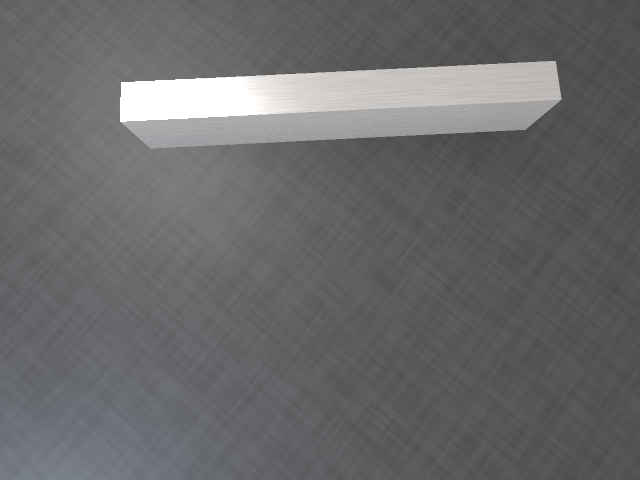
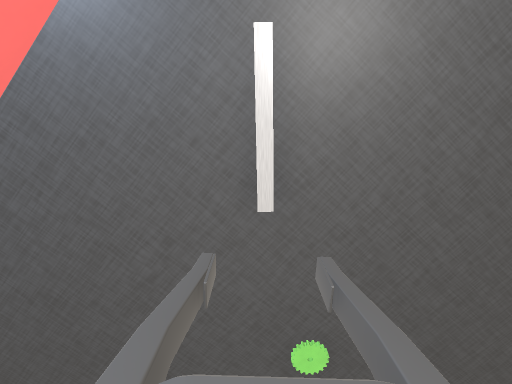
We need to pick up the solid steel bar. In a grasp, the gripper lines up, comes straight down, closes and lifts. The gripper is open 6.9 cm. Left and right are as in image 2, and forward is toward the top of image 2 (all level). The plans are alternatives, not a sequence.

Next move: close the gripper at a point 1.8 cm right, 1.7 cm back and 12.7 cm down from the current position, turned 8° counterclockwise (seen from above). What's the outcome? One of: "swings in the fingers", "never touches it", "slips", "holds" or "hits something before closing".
never touches it

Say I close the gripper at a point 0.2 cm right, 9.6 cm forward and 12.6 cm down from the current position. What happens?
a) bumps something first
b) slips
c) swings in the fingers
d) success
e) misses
d

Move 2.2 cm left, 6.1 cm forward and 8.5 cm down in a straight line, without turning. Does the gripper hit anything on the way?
No

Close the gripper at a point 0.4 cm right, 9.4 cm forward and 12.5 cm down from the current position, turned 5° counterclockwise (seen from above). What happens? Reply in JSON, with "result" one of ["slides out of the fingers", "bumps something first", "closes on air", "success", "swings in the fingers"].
{"result": "success"}

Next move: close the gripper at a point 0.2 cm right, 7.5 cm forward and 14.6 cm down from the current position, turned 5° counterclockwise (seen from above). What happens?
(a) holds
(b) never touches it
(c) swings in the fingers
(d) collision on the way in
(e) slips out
d

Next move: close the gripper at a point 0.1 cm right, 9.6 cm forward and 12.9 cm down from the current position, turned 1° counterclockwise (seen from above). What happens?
It's held firmly, and lifts cleanly.

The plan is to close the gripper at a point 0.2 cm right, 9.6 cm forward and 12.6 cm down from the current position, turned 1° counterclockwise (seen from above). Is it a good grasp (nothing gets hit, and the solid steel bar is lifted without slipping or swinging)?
Yes.

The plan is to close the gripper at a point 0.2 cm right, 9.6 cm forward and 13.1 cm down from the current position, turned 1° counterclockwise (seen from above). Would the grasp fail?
No

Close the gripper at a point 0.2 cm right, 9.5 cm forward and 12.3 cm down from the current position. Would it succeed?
Yes
